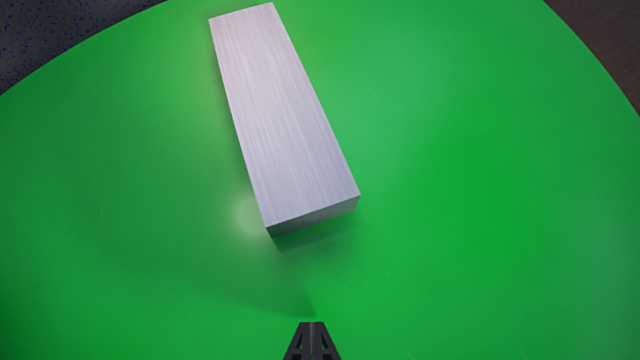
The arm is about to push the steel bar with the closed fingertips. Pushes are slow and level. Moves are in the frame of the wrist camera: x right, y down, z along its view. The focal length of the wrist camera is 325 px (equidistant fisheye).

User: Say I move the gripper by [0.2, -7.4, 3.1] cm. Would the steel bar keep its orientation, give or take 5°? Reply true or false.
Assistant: false

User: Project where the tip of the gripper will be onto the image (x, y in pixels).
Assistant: [317, 162]

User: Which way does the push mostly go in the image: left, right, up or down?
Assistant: up

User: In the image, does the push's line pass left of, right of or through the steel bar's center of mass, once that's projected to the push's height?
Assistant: Right of it
